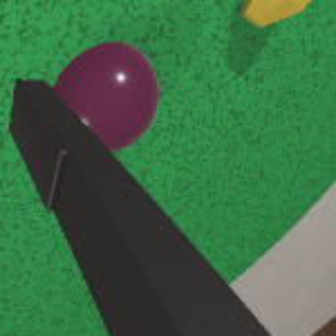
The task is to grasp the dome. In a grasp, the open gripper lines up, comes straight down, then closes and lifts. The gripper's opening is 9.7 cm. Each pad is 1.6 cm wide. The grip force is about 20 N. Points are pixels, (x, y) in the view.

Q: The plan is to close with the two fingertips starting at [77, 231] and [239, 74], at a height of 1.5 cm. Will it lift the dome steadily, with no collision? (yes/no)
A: no
